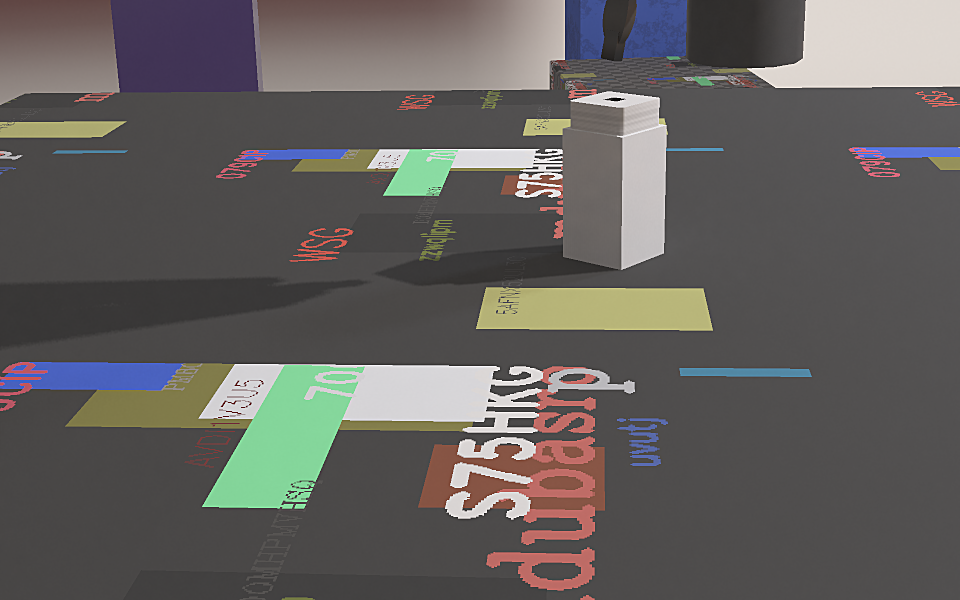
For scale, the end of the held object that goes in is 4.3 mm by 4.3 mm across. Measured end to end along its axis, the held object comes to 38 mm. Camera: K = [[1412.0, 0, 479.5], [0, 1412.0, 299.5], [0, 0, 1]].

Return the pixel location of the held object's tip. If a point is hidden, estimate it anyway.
[611, 59]

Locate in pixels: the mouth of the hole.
[615, 99]

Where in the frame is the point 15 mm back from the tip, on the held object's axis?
[621, 4]

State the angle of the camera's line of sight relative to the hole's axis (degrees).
80°

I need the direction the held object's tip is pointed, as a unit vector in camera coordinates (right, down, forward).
[-0.15, 0.95, 0.27]

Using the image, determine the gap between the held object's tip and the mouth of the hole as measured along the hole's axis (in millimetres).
11.8 mm

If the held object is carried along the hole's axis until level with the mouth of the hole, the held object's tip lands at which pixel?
[611, 102]

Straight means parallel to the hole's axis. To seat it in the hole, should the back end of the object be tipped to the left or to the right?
left

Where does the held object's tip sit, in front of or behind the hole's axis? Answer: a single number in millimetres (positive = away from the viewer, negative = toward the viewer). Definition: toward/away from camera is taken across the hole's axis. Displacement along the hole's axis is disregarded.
-5.2

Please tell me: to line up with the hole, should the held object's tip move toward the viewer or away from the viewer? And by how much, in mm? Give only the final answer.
Away, 5.2 mm

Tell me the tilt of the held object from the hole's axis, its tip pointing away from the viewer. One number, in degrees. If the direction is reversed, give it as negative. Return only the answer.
-3

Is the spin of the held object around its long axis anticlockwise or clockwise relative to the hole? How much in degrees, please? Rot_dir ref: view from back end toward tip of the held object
Unclear from this view: probably between 22° clockwise and 8° anticlockwise. A closer look or another angle would help.

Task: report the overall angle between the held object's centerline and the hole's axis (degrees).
10°
